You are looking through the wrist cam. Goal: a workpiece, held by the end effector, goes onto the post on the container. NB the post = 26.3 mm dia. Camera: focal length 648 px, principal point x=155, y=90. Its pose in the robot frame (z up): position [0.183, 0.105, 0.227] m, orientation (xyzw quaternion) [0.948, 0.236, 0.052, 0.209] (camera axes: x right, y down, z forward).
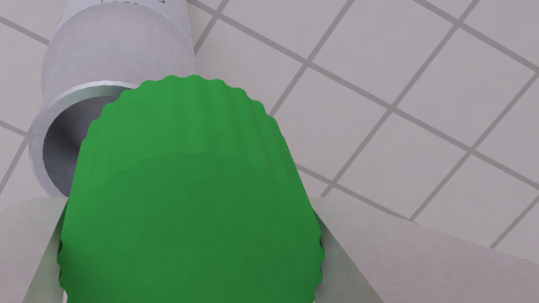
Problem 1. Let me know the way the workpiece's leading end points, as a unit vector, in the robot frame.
[0.01, -0.02, -1.00]
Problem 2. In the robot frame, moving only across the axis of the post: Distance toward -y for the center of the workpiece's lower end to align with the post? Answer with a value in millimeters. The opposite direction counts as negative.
6
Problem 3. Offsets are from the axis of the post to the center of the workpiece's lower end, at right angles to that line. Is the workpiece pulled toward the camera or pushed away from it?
pulled
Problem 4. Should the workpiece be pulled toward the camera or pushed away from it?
pushed
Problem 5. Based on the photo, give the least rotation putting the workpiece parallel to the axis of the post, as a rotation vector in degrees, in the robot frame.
[1, 1, 0]
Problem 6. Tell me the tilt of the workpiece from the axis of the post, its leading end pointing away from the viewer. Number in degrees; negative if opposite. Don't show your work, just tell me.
2
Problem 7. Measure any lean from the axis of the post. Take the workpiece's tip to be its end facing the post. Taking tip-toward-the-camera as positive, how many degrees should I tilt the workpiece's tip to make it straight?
2 degrees
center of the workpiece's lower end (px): x=183, y=172
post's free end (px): x=109, y=156
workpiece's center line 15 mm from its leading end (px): x=187, y=230
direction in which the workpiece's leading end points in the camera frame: [0.00, -0.40, 0.92]
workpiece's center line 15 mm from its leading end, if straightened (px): x=187, y=233
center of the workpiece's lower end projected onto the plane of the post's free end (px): x=181, y=153
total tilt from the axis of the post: 2°
